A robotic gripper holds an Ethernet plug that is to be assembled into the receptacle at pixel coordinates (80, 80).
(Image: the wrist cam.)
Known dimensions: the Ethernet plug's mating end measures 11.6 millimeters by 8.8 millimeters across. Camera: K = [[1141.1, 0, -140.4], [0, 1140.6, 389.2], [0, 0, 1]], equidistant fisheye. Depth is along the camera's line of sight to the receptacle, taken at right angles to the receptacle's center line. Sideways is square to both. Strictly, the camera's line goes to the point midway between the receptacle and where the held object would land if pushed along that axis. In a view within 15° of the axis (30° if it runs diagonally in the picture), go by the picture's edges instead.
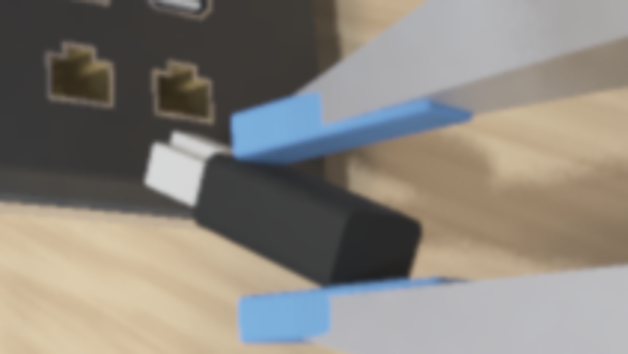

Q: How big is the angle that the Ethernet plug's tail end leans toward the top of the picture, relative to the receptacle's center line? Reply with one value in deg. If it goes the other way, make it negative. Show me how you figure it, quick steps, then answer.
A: Tip at [177, 166]
30 mm back along its center line: [304, 222]
If it were straight, that would be at [307, 132]
The difference has a component of 84.5 px toward the bottom of the picture
At about 7.22 px/mm, that's 84.5 / 7.22 = 11.7 mm
Its tail end leans asin(11.7 / 30) = 23° that way, so its tip points toward the top of the picture
Answer: -23
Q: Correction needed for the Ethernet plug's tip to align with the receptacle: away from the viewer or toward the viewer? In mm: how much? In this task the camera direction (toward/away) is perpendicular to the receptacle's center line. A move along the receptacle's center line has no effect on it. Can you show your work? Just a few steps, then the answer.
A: Tip at [177, 166], receptacle at [80, 80]
Gap along the axis ≈ 13.7 mm
Pushed straight in, it lands at [128, 180]
Its miss has a component of 10.7 px away from the viewer
Scale that way ≈ 4.75 px/mm
Offset = 10.7 / 4.75 = 2.3 mm
Answer: Toward, 2.3 mm
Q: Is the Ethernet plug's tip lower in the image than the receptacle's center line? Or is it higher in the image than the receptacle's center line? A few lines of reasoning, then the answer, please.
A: Tip at [177, 166], receptacle at [80, 80]
Gap along the axis ≈ 13.7 mm
Pushed straight in, it lands at [128, 180]
Its miss has a component of 110.3 px toward the bottom of the picture
Scale that way ≈ 5.95 px/mm
Offset = 110.3 / 5.95 = 18.5 mm
Answer: Lower
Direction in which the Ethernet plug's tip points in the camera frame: [-0.38, -0.40, 0.83]
